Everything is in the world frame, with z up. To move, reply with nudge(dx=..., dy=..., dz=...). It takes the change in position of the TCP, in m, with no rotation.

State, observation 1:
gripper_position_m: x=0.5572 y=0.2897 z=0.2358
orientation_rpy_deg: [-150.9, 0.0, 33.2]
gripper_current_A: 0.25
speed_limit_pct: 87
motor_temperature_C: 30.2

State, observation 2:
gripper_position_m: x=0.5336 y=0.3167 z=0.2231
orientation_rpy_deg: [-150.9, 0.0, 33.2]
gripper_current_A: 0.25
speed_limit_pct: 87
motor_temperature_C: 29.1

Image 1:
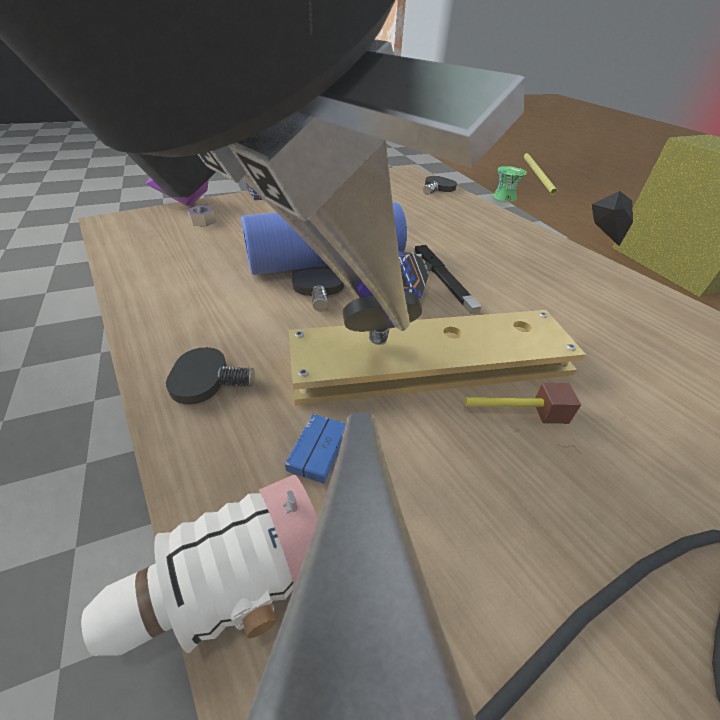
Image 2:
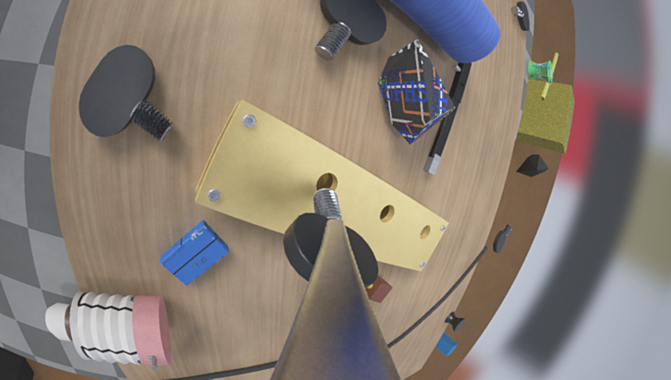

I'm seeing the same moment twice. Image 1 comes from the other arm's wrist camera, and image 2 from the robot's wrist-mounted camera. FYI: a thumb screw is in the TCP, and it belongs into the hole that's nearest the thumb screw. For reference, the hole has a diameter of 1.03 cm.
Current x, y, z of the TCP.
x=0.5336 y=0.3167 z=0.2231
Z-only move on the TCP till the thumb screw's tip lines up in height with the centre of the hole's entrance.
nudge(dx=0.0000, dy=0.0000, dz=-0.0054)
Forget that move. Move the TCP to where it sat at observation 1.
nudge(dx=0.0236, dy=-0.0270, dz=0.0127)
